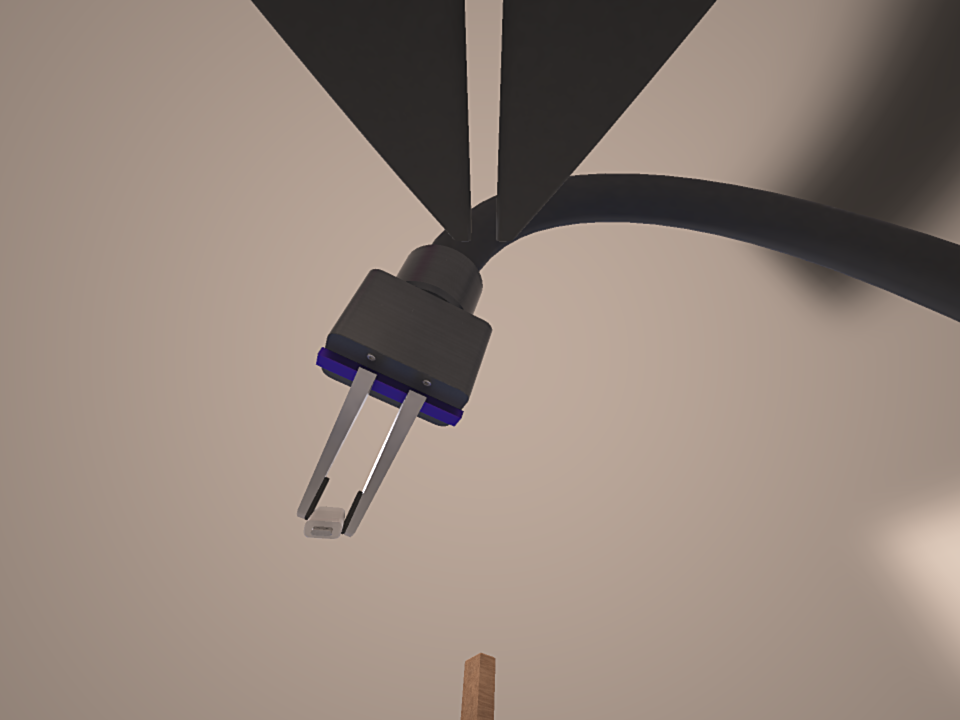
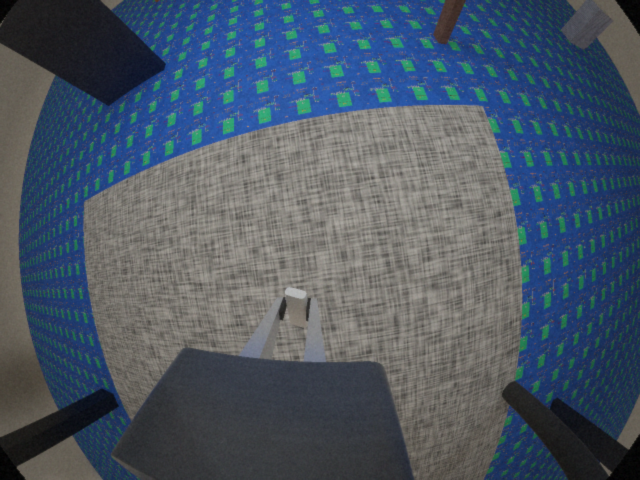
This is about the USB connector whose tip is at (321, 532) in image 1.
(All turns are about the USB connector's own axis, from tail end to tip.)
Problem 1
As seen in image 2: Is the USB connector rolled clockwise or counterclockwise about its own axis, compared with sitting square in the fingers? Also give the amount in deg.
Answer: 17° clockwise

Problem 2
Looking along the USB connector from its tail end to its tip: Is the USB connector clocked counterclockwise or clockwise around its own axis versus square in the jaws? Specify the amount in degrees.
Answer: 17° clockwise
